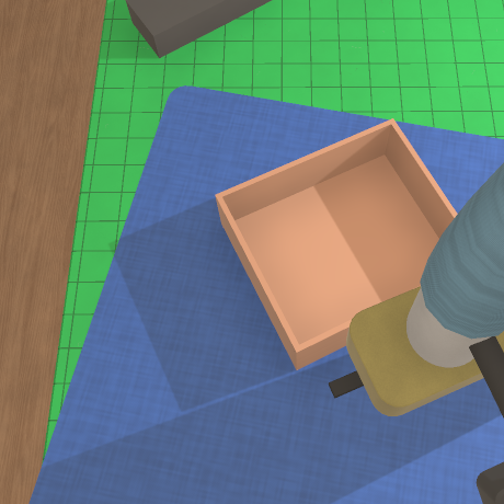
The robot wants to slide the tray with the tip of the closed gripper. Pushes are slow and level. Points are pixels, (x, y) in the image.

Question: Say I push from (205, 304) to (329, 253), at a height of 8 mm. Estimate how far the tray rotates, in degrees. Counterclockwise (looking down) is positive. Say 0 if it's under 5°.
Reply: 0
